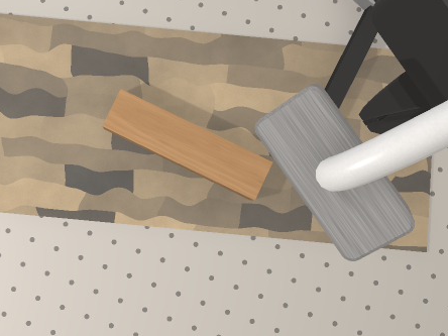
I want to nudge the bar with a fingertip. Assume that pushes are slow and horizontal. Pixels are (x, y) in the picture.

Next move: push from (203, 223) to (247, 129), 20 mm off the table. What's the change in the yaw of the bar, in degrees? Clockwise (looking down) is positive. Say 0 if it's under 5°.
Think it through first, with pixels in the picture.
In the picture, it goes mostly up.
The center of mass is at (186, 145).
The push's line passes right of the center of mass.
Pushing up, right of the center of mass, turns it counterclockwise.
Answer: -40
